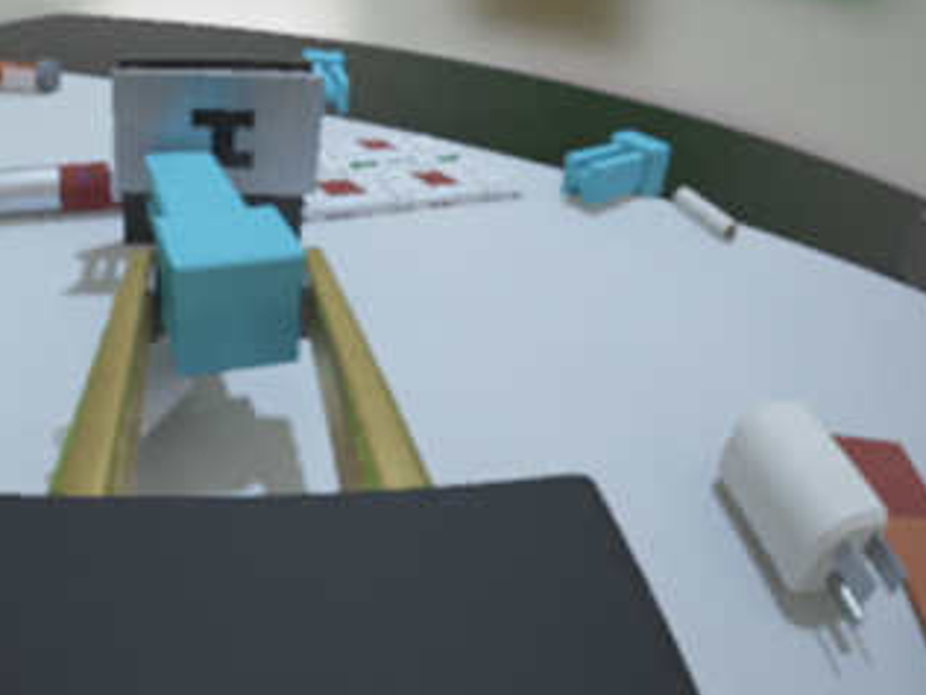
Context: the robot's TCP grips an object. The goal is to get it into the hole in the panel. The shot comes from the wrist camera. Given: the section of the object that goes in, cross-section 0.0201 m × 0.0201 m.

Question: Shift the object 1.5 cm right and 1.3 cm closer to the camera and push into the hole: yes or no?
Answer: No. Swing the object's tail end 10.3° left, pivoting on its leading end. Turn it 2.7° clockwise, as seen from its tail end. Then make that move, and slide it straight in.
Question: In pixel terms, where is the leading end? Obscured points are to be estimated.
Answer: [177, 181]
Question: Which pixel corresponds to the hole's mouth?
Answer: [222, 139]
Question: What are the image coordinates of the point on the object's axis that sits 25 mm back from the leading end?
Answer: [190, 209]
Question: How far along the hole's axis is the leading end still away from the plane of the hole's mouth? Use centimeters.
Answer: Can't tell exactly from this far: roughly 0 to 2.2 cm. A closer look would help.
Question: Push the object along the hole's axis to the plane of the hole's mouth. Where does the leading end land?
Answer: [177, 178]
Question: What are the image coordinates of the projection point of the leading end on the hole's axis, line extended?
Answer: [223, 142]
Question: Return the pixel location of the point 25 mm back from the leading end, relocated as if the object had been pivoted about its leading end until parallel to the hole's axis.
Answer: [175, 210]
